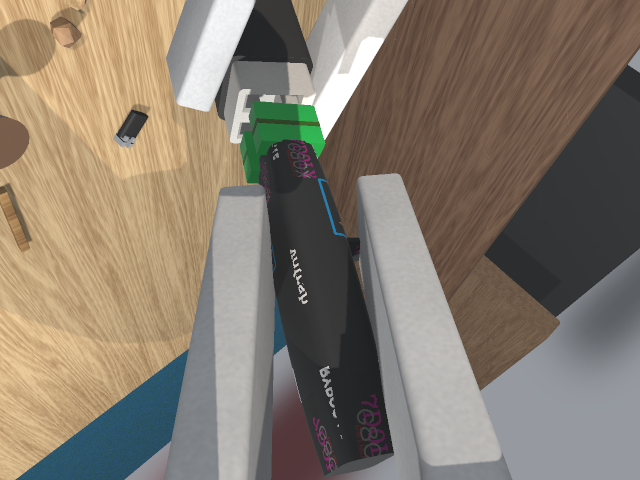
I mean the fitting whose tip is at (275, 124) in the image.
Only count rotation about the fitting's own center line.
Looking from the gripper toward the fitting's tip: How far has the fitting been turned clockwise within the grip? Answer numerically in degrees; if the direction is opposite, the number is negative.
21

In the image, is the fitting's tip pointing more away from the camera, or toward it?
Away

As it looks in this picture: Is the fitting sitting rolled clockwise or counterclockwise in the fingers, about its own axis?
Clockwise
